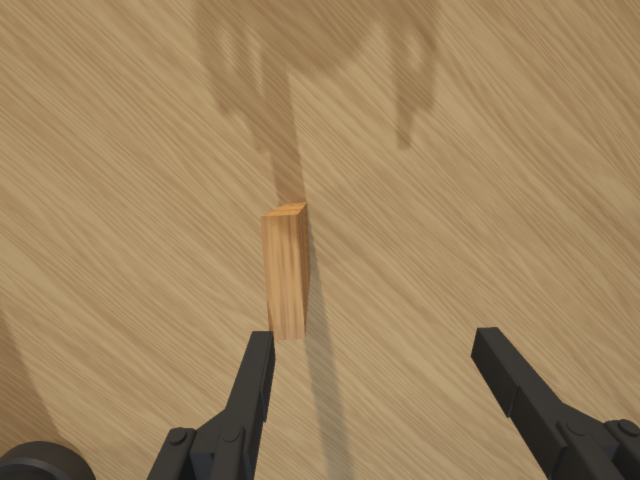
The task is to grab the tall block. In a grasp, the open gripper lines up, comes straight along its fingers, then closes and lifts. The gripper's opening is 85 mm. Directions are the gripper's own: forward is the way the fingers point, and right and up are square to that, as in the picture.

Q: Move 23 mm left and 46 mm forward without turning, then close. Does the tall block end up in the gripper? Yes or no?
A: Yes

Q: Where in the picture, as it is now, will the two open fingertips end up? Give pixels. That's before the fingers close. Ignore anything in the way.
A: [243, 288] and [396, 285]

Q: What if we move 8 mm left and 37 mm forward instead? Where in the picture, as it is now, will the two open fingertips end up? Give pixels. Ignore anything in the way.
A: [267, 297] and [428, 294]

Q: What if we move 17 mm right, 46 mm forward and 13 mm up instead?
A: [314, 265] and [471, 263]

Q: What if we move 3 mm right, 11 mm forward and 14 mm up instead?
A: [282, 303] and [476, 300]

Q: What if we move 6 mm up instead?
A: [273, 335] and [475, 331]

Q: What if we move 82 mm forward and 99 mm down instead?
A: [295, 371] and [404, 369]

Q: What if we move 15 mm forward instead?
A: [278, 322] and [458, 319]

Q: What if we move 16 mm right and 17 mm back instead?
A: [310, 375] and [533, 372]

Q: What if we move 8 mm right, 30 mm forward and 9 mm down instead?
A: [298, 317] and [460, 314]
